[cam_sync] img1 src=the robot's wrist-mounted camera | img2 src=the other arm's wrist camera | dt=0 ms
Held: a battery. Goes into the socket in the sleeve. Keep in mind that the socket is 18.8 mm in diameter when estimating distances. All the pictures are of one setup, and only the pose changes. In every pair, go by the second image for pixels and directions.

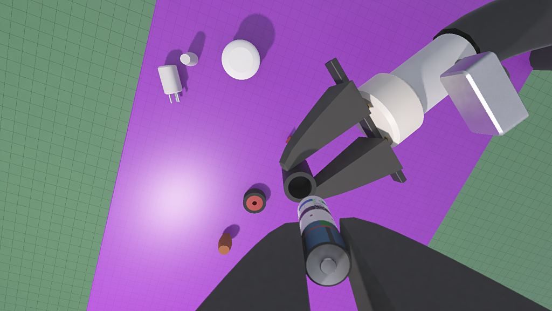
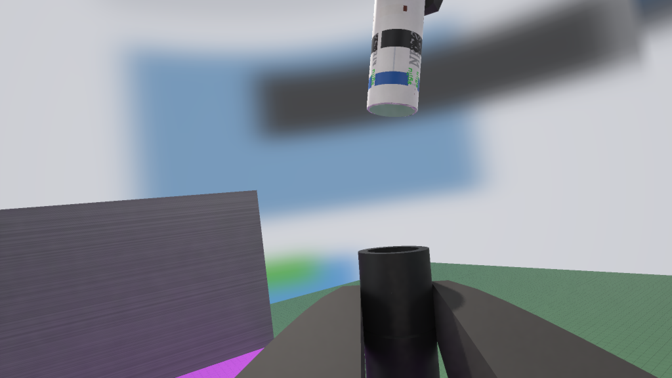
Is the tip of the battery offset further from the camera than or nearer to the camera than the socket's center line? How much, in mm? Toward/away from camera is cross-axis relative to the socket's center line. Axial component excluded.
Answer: 4.9 mm nearer

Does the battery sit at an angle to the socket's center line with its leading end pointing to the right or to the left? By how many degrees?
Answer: 8.3° left

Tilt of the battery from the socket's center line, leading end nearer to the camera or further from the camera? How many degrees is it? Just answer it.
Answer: 1.1° further

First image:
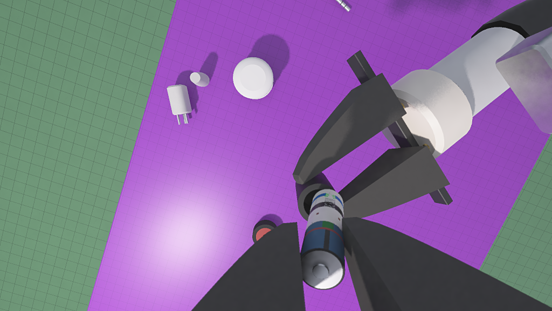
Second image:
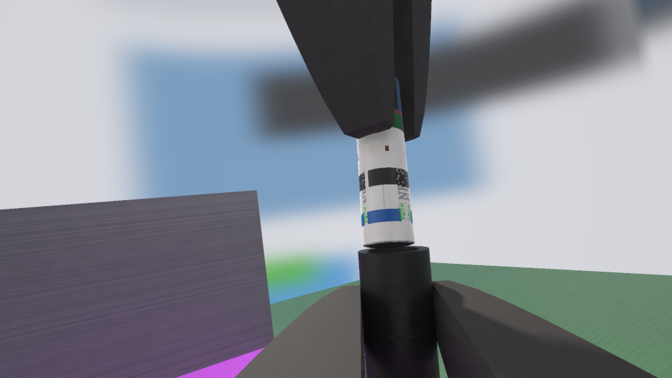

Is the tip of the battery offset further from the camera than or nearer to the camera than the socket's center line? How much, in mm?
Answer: 5.0 mm nearer

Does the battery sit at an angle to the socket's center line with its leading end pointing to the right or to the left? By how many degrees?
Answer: 0.3° right

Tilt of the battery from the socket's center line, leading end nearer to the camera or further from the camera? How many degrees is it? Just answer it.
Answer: 12.0° nearer

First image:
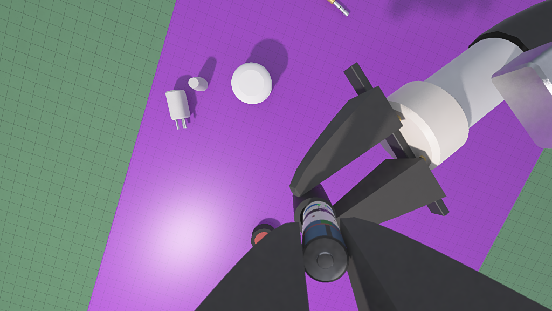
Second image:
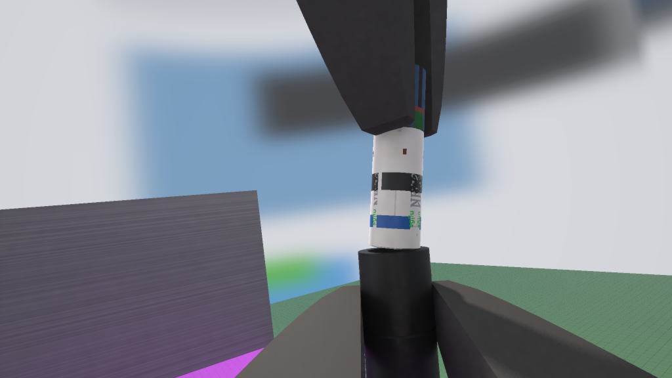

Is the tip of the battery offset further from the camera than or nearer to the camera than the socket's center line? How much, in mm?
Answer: 2.3 mm nearer

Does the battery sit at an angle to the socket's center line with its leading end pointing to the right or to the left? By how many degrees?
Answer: 6.6° left

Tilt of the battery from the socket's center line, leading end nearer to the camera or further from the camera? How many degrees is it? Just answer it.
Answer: 1.1° nearer

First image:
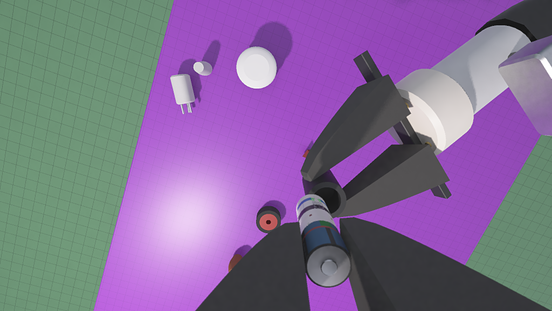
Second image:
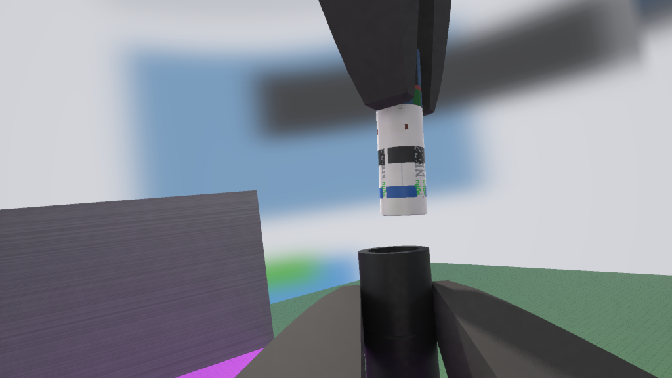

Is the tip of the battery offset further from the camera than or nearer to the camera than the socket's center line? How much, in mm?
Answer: 10.0 mm further

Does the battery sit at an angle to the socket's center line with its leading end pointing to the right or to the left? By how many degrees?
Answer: 1.8° left

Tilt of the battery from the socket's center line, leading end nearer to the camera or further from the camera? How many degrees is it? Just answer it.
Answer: 1.8° further
